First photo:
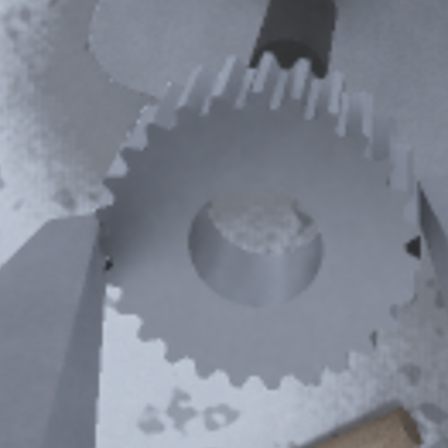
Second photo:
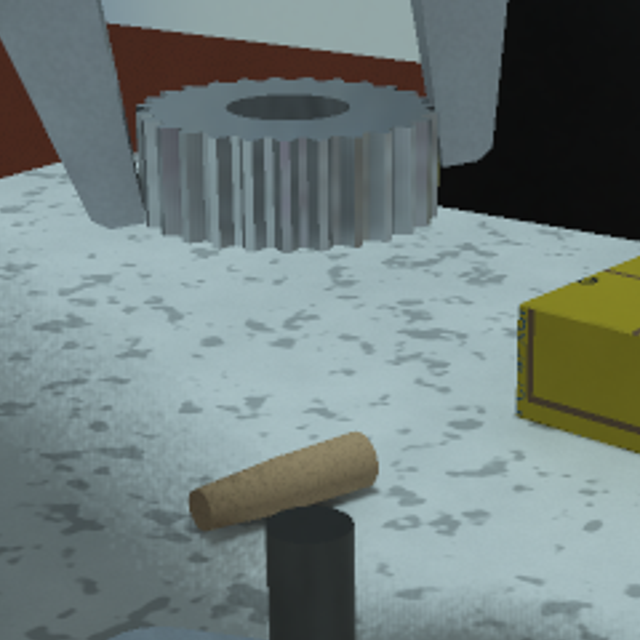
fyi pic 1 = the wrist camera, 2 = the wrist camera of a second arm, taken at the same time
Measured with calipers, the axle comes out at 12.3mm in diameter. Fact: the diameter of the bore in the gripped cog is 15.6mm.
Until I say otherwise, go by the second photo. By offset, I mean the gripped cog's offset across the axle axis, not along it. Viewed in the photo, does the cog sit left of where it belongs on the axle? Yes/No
Yes

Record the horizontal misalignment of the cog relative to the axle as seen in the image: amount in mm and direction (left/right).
1.3 mm left

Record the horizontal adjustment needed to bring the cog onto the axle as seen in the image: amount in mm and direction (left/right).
1.3 mm right
